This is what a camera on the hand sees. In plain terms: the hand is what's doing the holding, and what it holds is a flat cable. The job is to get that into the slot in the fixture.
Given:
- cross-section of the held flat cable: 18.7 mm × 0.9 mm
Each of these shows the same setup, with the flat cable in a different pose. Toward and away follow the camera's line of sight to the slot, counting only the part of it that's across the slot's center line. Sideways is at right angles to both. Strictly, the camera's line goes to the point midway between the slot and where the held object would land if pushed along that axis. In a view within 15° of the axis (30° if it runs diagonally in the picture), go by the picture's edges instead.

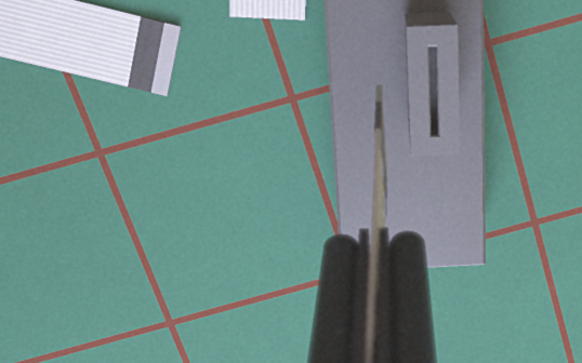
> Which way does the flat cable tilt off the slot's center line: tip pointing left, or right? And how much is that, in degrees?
right, 3°

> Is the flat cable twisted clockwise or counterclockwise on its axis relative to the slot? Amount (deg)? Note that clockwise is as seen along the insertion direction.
0°

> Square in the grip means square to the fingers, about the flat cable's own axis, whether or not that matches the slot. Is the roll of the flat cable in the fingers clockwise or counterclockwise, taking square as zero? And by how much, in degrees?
0°
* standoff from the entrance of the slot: 29.8 mm

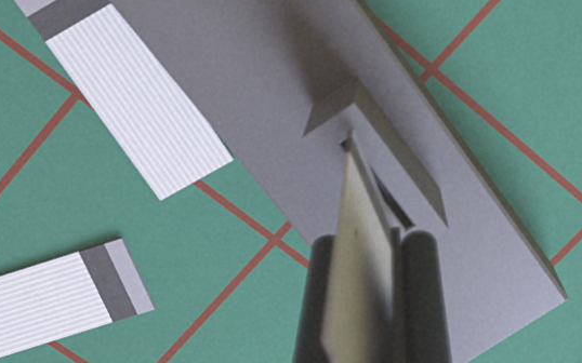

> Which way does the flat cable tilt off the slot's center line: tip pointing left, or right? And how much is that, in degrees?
0°

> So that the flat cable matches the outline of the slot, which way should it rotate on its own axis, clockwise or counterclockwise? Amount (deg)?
counterclockwise, 14°

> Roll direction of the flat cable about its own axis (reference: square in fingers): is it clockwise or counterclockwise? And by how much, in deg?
counterclockwise, 19°
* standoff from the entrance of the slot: 0.2 mm

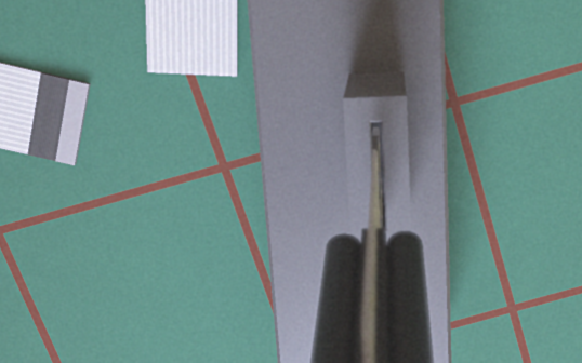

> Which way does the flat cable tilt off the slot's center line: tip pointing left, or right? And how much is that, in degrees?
0°

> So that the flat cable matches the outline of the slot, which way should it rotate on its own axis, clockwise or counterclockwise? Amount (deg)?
0°

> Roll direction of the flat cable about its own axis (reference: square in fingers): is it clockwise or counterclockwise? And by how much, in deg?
0°
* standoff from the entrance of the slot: 1.3 mm

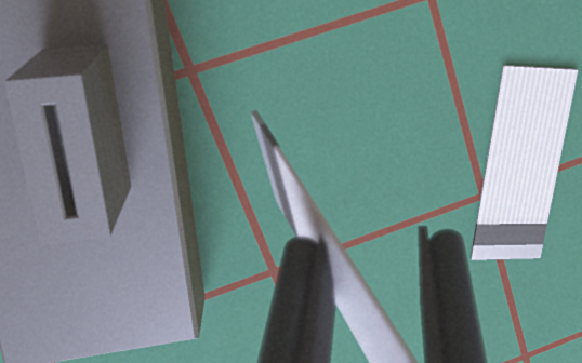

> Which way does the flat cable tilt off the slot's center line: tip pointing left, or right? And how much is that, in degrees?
left, 21°

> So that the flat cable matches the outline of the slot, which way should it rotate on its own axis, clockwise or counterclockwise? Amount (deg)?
clockwise, 9°

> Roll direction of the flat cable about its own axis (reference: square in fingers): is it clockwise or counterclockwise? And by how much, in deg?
counterclockwise, 5°
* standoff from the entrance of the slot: 5.0 mm

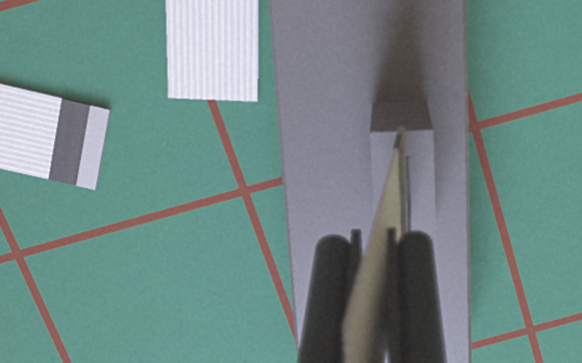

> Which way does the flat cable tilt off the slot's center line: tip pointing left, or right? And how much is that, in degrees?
right, 7°

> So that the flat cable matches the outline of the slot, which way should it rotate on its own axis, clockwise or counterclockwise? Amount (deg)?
0°

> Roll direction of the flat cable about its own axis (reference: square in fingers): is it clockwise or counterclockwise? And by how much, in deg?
0°
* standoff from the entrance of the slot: 0.2 mm

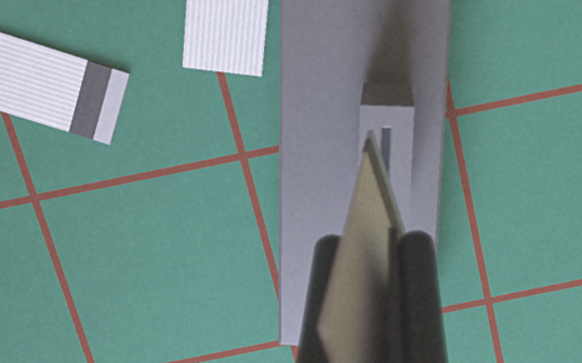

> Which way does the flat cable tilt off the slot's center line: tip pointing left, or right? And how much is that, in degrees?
right, 3°

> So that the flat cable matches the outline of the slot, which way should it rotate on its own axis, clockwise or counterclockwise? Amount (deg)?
clockwise, 19°

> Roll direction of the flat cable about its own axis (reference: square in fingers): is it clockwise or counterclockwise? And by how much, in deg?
counterclockwise, 15°
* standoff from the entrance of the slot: 17.5 mm

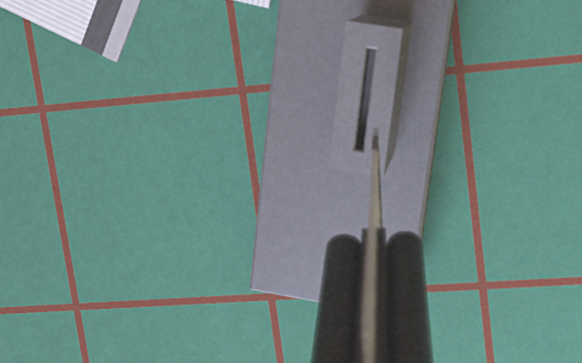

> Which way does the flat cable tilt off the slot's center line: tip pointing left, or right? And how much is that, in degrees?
left, 8°

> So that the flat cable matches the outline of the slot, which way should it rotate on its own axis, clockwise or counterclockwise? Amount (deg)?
clockwise, 9°

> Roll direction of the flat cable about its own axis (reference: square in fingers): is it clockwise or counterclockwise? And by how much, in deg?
0°
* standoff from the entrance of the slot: 11.6 mm
